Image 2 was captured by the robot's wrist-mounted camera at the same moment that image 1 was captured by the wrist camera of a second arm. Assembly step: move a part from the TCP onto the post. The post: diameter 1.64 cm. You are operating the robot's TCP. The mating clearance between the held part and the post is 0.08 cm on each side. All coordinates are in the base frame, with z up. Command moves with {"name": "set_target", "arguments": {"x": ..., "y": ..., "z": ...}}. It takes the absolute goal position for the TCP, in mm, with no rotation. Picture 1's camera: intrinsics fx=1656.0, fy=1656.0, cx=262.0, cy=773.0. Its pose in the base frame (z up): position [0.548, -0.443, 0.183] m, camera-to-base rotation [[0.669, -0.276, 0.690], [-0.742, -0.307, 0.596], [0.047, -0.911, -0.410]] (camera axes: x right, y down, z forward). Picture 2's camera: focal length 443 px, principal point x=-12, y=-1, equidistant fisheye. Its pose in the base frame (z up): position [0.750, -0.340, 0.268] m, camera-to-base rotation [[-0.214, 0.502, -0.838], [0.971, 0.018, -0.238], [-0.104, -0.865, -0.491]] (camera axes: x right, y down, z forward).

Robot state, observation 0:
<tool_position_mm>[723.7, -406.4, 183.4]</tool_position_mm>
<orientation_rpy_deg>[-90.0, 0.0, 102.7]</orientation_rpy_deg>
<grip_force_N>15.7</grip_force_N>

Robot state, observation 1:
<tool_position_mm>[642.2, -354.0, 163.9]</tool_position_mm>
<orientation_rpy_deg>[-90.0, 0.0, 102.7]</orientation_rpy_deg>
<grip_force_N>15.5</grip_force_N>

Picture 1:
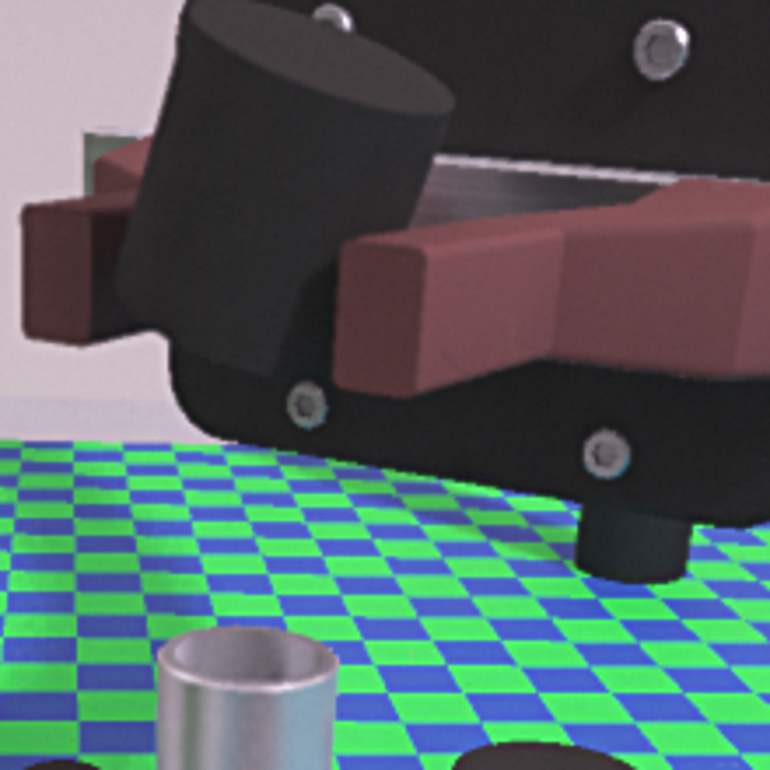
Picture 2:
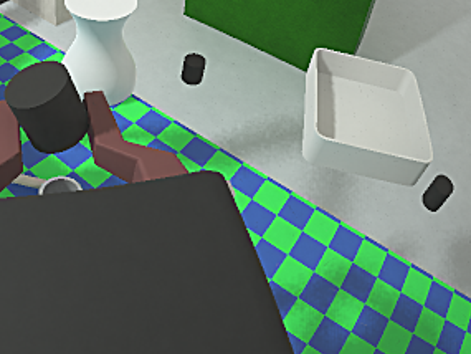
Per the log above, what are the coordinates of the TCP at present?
[642.2, -354.0, 163.9]
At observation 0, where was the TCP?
[723.7, -406.4, 183.4]
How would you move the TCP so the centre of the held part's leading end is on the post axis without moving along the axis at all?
{"name": "set_target", "arguments": {"x": 646.5, "y": -353.1, "z": 163.9}}
